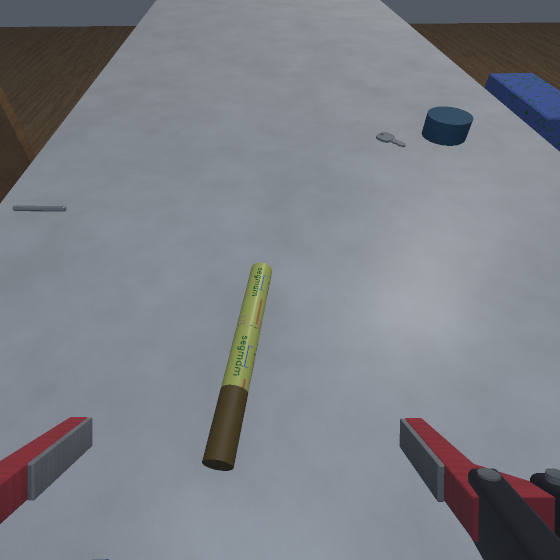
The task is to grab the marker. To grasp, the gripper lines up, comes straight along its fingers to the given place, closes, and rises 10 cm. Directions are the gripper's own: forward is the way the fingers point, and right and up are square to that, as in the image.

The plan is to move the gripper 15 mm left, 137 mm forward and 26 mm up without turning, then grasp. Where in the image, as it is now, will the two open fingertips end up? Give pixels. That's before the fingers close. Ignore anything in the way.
(169, 308) and (314, 308)

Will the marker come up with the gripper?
Yes
